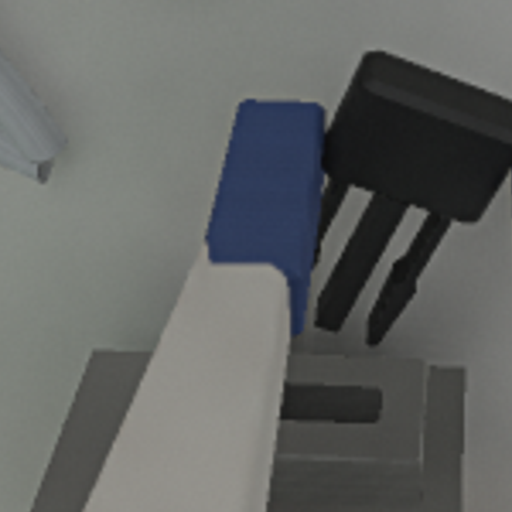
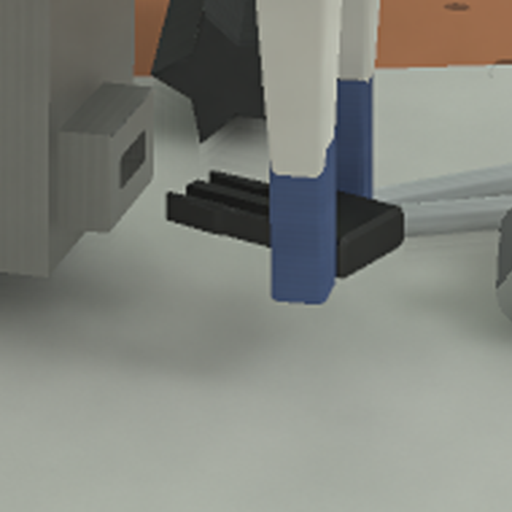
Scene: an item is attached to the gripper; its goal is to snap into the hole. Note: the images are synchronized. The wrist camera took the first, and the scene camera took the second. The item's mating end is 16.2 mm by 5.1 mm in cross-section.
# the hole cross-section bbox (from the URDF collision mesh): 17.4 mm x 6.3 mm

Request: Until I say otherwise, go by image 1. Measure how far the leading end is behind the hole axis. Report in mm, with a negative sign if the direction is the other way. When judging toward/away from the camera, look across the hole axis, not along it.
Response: 5.1
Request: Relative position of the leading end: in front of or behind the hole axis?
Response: behind
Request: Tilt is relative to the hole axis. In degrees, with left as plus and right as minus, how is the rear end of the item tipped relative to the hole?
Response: -21.4°
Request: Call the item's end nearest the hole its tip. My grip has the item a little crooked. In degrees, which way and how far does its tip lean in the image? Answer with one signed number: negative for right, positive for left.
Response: 21.4°
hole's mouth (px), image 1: (316, 402)
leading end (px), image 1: (326, 318)
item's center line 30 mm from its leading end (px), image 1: (416, 153)
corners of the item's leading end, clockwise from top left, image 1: (275, 288), (379, 319), (377, 347), (270, 316)
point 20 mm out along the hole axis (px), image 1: (311, 295)
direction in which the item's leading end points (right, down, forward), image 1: [-0.44, 0.70, 0.57]
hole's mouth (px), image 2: (133, 159)
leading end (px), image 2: (189, 194)
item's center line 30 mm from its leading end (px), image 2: (330, 231)
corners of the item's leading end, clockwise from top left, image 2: (165, 193), (213, 169), (213, 196), (165, 220)
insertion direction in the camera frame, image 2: [-0.98, -0.10, 0.18]
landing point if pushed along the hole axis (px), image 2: (131, 188)
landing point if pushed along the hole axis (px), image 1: (328, 372)
